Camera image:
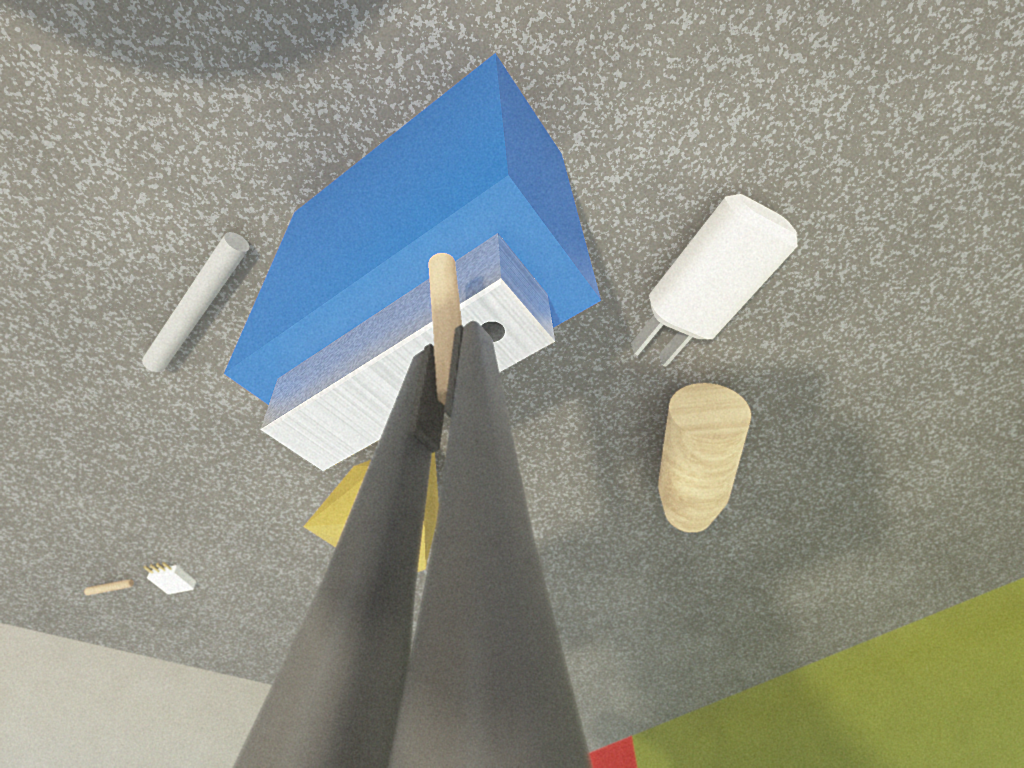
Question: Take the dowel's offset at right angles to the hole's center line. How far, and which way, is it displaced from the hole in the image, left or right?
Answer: 8 mm left
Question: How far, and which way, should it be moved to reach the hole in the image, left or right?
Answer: 8 mm right
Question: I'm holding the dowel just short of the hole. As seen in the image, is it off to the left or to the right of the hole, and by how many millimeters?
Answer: To the left, 8 mm
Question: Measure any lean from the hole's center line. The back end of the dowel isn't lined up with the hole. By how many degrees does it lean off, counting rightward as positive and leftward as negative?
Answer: +5°
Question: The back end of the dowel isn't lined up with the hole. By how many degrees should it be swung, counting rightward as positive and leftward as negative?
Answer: -5°
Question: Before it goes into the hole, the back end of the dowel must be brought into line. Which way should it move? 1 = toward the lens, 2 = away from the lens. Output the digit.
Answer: 1
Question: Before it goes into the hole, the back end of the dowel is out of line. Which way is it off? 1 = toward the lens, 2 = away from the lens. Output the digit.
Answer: 2
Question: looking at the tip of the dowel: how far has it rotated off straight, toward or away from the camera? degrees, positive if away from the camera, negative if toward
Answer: -7°
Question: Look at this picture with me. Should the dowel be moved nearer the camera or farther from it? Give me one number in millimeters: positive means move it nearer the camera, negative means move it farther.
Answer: -18 mm
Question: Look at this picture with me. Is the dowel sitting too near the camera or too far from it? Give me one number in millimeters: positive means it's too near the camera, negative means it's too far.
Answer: +18 mm
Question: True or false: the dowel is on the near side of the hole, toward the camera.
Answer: True
